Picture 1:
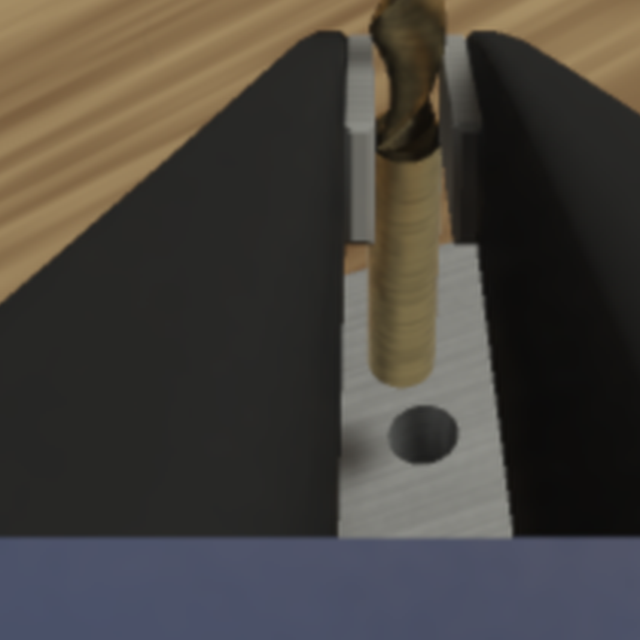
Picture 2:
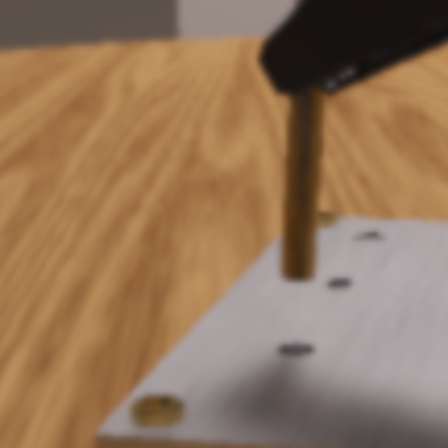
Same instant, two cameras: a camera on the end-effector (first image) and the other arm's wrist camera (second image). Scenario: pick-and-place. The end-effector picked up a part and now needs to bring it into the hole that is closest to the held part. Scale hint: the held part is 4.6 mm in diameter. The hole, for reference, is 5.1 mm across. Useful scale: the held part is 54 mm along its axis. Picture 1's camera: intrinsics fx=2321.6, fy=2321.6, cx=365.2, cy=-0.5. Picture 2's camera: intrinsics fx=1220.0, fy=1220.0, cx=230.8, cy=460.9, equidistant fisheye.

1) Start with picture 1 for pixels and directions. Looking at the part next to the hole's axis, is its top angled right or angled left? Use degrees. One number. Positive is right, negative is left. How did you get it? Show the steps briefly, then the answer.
Bottom at (401, 363)
30 mm back along its center line: (406, 67)
If it were straight, that would be at (349, 60)
The difference has a component of 54.9 px right
At about 16.95 px/mm, that's 54.9 / 16.95 = 3.2 mm
Its top leans asin(3.2 / 30) = 6° that way, so its bottom points left
Answer: 6

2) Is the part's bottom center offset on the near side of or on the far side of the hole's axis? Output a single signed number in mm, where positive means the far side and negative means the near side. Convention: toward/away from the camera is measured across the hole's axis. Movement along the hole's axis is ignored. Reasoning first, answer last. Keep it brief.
Picture 1: bottom at (401, 363), hole at (423, 434)
Picture 2: bottom at (297, 280), hole at (296, 349)
Let g be the gap along the axis, d the offset away from picture 1's camera, and s the offset to the right in picture 1
s ≈ -0.7 mm
In picture 1 it looks 4.9 mm out along the axis: 0.57 g + 0.82 d = 4.9
In picture 2 it looks 8.7 mm out along the axis: 0.95 g + 0.13 d + 0.3 s = 8.7
Solving: g = 9.5 mm, d = -0.6 mm
Answer: -0.6

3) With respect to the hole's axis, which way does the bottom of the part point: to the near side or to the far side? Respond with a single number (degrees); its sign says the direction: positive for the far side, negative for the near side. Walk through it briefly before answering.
If it were straight, the part would be seen about 37° from end-on
It's seen about 35° from end-on
Its top leans 37 - 35 = 2° to the near side, so its bottom points to the far side
Answer: 2

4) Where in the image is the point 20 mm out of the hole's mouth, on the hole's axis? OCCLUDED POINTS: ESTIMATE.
(394, 258)

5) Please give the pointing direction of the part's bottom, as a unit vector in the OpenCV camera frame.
[0.00, 0.69, 0.72]

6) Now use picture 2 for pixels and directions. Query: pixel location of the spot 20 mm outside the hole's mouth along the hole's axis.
(292, 197)

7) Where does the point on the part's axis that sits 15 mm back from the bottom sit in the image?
(303, 161)

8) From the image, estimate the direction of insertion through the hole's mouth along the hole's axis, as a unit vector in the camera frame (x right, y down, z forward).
[0.04, 0.91, 0.41]

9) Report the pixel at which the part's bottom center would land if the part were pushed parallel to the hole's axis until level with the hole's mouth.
(298, 351)

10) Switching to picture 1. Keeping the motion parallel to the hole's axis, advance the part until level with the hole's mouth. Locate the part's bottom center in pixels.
(414, 444)

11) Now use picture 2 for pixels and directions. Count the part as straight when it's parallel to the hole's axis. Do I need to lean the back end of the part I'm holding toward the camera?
Yes.

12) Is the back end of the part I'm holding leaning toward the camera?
No.

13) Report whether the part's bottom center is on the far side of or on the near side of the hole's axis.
near side

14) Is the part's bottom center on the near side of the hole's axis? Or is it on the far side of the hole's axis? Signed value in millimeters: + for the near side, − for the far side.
0.9
